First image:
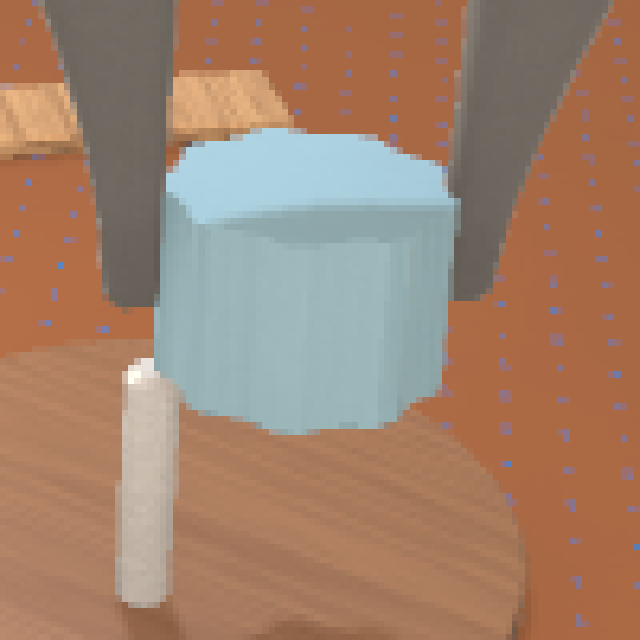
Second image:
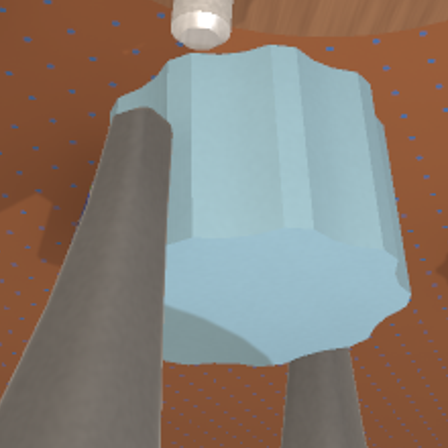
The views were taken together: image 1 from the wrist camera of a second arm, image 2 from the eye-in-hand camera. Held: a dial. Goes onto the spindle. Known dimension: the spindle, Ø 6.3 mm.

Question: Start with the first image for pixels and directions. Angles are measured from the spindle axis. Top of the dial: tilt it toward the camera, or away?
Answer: Toward
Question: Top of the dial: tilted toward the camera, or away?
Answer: Away
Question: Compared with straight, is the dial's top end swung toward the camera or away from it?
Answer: The top end is swung away from the camera.
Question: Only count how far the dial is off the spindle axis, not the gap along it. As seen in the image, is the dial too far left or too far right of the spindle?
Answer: Too far right
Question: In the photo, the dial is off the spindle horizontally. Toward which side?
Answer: The right side
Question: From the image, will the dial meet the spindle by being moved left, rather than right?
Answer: Yes
